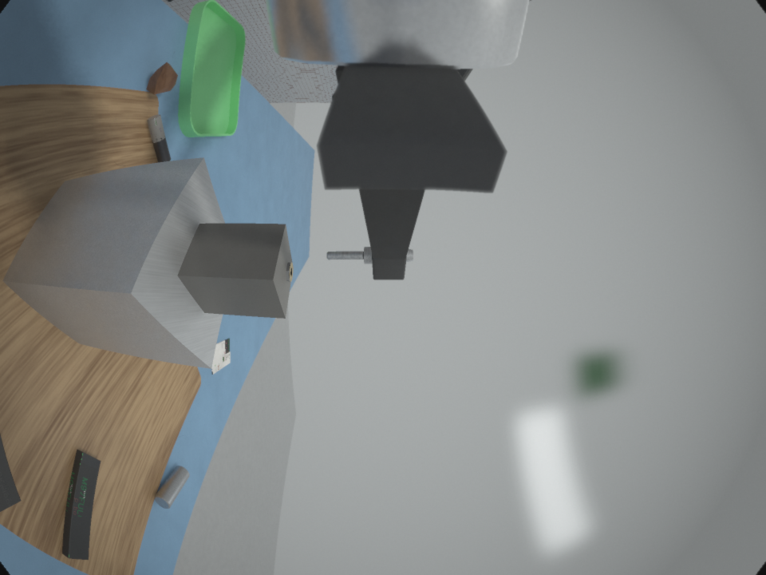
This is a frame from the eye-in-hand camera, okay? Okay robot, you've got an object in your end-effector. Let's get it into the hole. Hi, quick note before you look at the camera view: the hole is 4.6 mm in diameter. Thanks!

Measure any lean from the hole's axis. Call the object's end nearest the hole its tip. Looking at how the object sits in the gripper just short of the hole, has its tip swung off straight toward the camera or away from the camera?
Its tip has swung 7° away from the camera.
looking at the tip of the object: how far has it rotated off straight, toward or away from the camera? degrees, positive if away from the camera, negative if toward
+7°
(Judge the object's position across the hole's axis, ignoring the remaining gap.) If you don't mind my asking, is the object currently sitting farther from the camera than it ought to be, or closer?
closer
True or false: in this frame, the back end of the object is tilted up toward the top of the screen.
True
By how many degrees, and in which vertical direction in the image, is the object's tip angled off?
3° down
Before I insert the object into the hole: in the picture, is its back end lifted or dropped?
Lifted
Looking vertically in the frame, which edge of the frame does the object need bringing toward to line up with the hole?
The bottom edge
